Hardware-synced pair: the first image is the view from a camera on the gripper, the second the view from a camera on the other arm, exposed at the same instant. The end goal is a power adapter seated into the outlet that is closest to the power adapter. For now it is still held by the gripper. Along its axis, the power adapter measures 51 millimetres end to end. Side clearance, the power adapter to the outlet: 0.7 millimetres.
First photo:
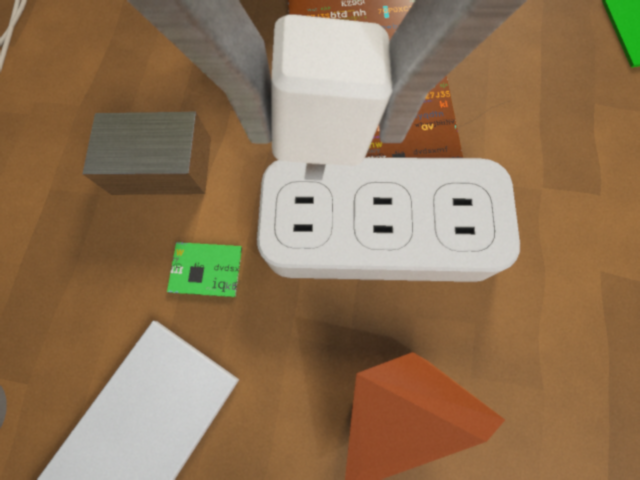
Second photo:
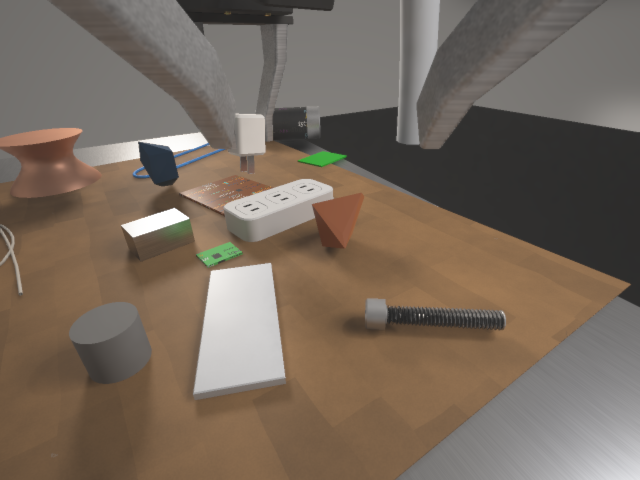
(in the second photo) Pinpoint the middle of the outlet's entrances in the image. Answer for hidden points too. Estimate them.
[251, 207]

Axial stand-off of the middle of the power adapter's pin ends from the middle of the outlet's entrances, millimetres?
30.6 mm

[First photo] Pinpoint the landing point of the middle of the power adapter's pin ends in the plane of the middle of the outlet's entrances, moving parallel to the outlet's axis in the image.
[317, 197]

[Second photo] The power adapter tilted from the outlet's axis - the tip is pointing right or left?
Left

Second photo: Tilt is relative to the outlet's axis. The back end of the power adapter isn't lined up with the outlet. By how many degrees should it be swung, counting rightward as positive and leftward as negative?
-6°

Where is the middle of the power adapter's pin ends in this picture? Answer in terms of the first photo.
[313, 163]

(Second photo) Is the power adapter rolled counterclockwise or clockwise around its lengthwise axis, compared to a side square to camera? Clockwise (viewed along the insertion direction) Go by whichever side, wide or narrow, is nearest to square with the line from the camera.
Counterclockwise

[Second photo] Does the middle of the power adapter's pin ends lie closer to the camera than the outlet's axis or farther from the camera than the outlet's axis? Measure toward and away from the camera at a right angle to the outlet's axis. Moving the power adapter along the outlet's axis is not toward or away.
Farther

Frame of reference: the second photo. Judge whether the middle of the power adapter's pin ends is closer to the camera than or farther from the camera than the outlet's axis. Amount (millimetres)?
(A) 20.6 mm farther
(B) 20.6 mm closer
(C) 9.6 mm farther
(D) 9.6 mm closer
C

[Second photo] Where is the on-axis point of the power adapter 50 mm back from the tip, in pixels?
[245, 115]

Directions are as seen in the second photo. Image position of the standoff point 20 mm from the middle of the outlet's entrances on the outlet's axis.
[248, 187]

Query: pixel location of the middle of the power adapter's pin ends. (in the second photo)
[247, 172]

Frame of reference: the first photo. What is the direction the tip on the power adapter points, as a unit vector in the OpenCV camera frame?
[-0.11, 0.34, 0.93]

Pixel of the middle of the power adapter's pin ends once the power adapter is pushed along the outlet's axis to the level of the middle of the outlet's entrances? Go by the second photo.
[251, 203]

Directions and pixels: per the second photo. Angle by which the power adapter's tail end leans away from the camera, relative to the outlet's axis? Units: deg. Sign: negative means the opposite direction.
+7

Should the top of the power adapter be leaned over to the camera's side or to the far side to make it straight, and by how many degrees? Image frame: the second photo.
To the camera's side, 7 degrees.

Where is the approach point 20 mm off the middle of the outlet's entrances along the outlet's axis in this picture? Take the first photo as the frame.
[299, 195]

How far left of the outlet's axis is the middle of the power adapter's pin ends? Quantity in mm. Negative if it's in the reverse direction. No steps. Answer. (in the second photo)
-1.1

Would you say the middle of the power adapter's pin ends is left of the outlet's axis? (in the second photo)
No

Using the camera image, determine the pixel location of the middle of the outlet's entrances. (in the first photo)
[303, 213]

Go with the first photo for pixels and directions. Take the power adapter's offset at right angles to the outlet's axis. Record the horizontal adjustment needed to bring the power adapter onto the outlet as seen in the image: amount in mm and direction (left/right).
6.9 mm left

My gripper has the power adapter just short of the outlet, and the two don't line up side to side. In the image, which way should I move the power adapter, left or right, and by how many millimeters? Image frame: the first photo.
Left, 6.9 mm
